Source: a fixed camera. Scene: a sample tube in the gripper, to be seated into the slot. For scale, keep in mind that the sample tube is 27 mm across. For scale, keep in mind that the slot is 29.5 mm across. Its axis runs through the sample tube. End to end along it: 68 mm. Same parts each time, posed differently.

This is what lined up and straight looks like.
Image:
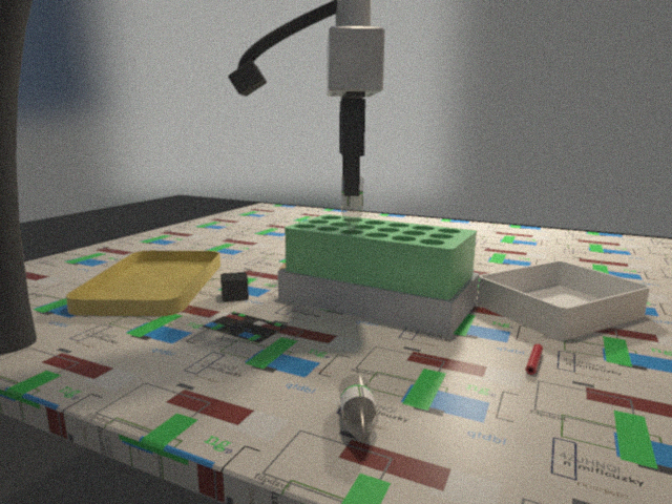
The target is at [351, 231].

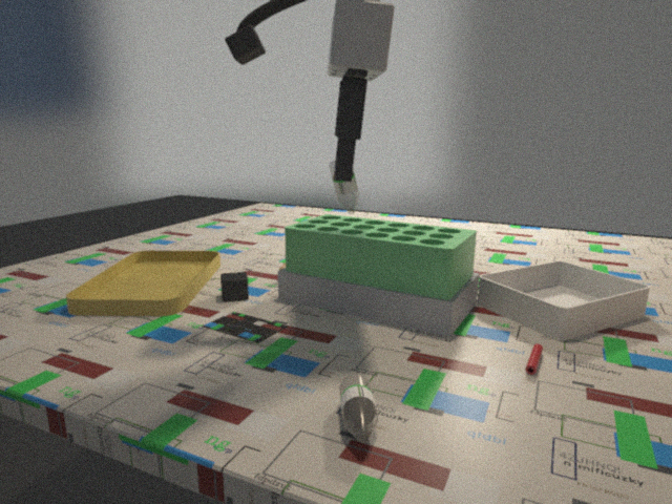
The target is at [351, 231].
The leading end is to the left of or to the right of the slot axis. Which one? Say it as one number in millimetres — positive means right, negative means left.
-0.3
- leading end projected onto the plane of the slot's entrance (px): [351, 233]

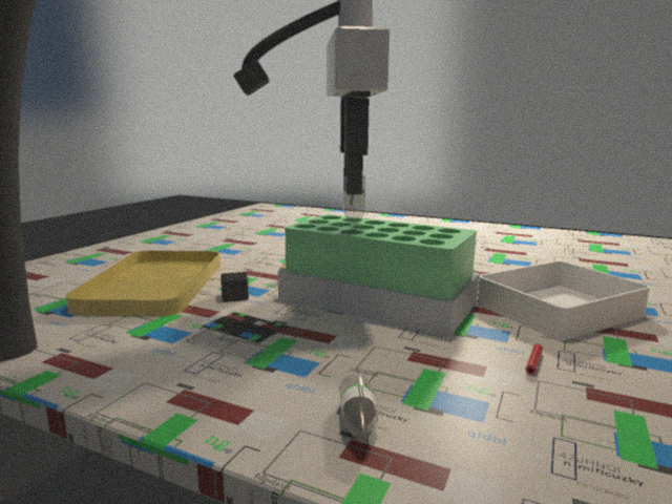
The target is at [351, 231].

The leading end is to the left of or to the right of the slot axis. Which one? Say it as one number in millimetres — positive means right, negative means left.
+2.5
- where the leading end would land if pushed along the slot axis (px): [353, 230]

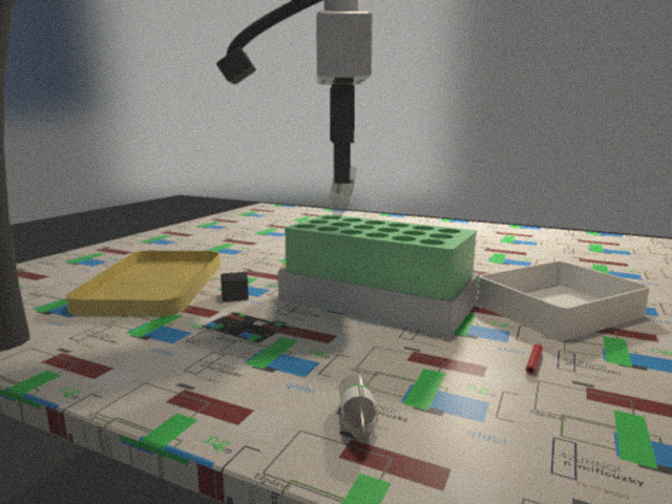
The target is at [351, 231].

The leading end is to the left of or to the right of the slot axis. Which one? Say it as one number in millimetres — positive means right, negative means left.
-19.4
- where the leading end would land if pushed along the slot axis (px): [336, 231]

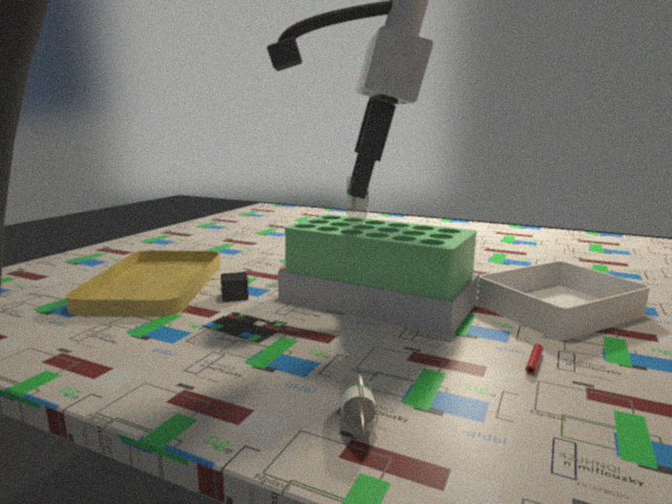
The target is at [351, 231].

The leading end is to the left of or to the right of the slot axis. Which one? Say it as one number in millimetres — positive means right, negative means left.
+5.6
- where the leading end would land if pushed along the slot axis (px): [356, 231]

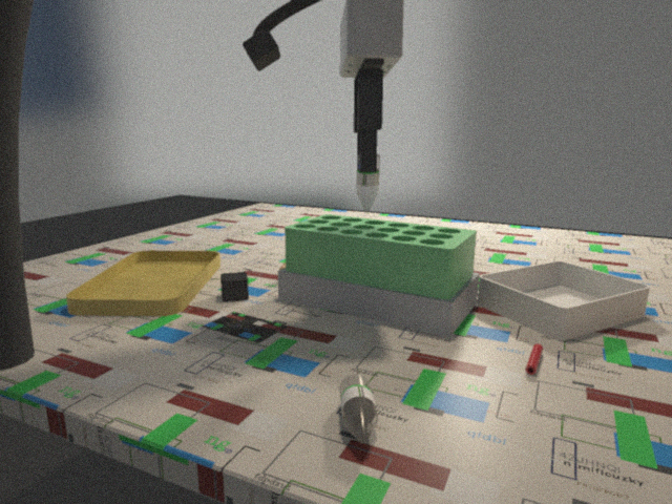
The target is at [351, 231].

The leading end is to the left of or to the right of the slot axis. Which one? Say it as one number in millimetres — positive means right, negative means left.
+18.0
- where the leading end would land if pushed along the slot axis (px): [366, 233]

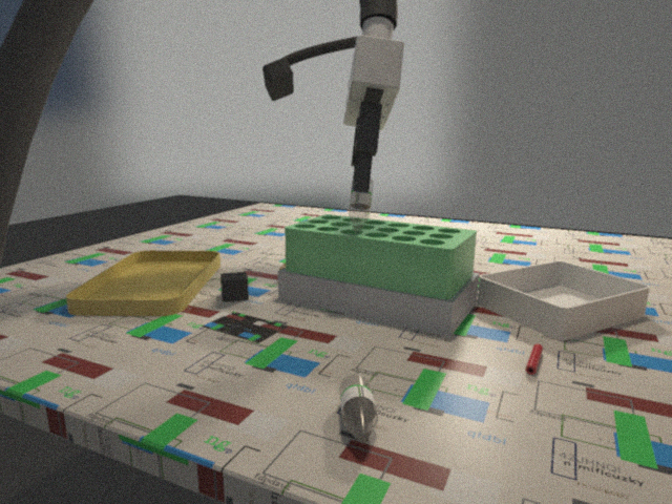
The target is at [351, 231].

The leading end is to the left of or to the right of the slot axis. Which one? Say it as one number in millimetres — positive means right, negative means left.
+6.5
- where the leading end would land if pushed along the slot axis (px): [357, 234]

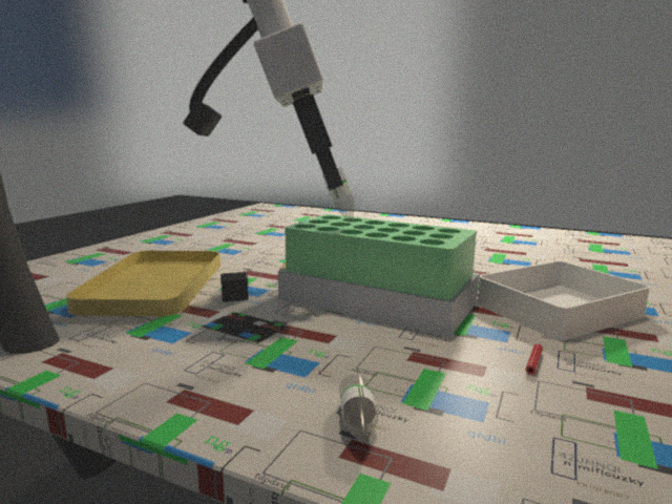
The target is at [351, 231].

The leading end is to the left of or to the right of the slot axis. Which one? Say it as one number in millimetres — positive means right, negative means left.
-1.2
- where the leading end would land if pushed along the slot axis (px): [350, 230]
